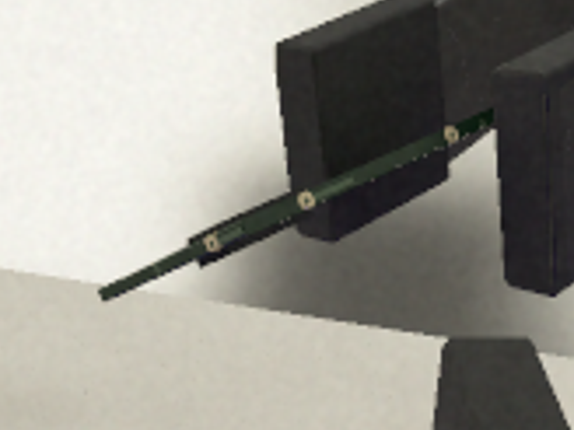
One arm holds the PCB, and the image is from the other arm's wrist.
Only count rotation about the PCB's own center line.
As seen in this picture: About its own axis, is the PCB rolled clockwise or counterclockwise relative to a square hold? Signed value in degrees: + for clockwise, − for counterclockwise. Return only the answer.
-28

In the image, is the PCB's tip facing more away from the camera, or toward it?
toward
